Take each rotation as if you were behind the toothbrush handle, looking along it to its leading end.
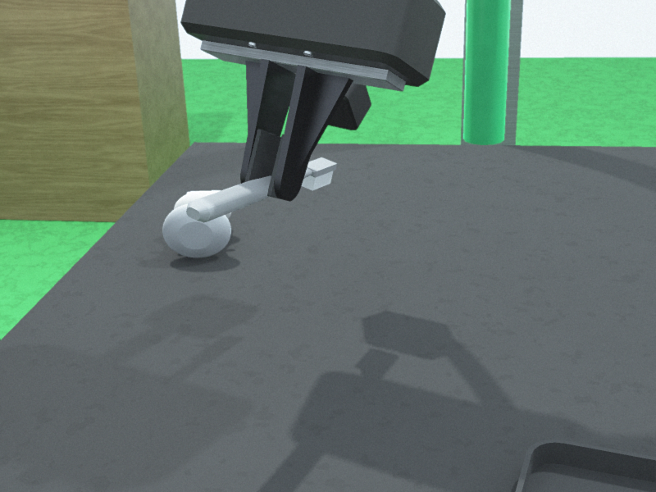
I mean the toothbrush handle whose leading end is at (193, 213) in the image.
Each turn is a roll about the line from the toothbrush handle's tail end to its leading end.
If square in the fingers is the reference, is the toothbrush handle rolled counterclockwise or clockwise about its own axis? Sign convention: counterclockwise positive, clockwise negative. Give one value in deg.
9
